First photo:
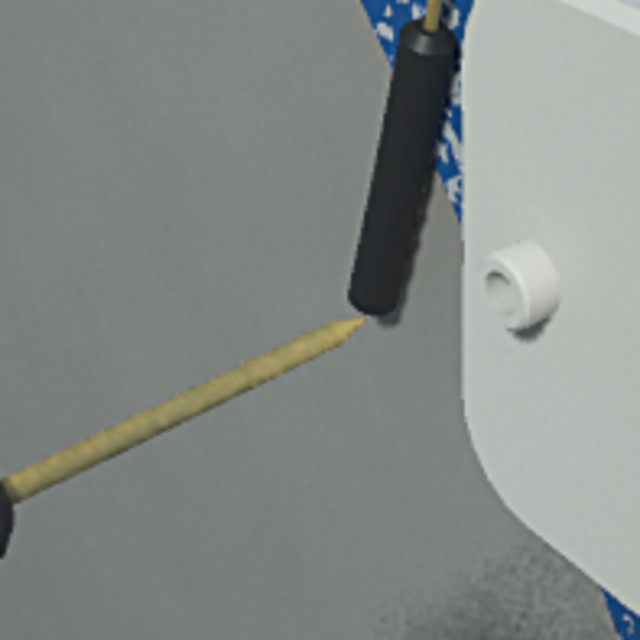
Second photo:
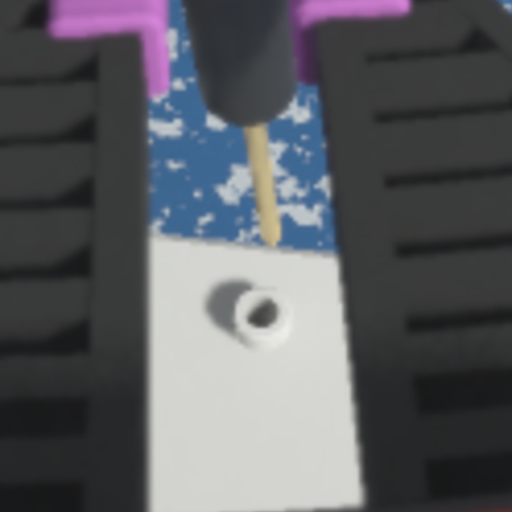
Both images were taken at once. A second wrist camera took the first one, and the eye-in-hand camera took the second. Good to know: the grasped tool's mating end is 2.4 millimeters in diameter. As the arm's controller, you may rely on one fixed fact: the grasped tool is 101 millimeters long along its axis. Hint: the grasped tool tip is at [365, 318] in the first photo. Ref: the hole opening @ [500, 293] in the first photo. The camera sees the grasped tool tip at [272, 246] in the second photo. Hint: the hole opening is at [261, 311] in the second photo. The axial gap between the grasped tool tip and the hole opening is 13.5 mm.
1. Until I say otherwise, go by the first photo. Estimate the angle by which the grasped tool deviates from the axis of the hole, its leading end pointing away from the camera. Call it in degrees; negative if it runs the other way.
-1
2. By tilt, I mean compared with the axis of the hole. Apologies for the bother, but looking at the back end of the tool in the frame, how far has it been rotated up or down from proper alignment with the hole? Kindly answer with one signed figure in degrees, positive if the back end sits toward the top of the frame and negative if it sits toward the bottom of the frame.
-3°
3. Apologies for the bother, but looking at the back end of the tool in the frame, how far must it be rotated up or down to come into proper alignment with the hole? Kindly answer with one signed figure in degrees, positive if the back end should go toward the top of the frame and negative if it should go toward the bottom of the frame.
+3°
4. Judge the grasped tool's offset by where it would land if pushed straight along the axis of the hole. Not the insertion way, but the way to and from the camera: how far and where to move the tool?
1.9 mm closer to the camera
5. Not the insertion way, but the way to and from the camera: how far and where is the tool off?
1.9 mm too far from the camera
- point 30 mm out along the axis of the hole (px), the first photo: [234, 409]
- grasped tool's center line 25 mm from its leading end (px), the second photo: [258, 153]
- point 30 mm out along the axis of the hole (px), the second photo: [258, 211]
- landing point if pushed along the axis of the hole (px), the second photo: [273, 289]
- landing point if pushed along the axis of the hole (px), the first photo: [478, 269]
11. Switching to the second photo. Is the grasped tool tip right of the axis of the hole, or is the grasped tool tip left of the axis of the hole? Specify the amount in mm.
1.5 mm right
